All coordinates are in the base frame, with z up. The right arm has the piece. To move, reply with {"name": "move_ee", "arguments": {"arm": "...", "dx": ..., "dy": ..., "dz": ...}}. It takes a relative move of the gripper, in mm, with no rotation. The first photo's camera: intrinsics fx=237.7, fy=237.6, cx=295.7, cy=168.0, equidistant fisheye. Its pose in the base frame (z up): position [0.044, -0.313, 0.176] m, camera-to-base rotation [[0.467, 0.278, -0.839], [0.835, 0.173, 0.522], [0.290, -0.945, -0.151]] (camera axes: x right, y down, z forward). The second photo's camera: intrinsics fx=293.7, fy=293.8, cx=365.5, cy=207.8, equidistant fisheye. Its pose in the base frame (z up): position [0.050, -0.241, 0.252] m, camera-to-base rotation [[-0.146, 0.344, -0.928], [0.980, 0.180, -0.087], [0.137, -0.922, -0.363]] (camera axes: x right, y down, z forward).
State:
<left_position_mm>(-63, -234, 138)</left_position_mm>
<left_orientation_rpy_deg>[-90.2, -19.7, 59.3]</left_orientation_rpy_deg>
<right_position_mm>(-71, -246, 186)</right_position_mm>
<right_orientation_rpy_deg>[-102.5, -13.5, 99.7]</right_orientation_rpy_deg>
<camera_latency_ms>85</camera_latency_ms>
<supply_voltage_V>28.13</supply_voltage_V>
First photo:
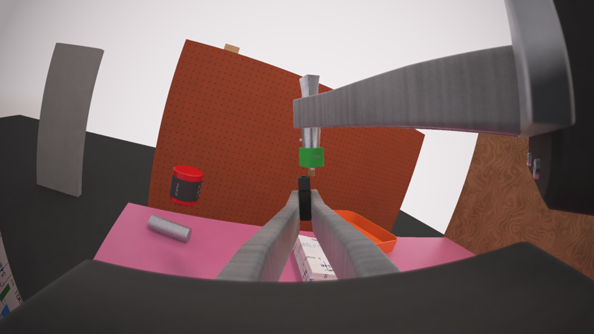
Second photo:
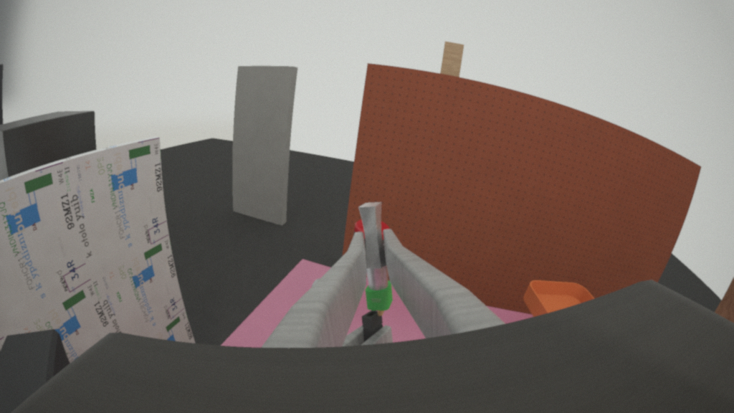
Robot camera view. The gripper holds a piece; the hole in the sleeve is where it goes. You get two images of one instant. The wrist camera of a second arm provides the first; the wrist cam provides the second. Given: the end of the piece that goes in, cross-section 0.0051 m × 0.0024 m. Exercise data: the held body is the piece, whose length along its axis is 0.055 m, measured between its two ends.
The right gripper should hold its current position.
{"name": "move_ee", "arguments": {"arm": "right", "dx": 0, "dy": 0, "dz": 0}}
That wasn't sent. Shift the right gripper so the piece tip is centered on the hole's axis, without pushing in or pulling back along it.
{"name": "move_ee", "arguments": {"arm": "right", "dx": 0, "dy": -5, "dz": -1}}
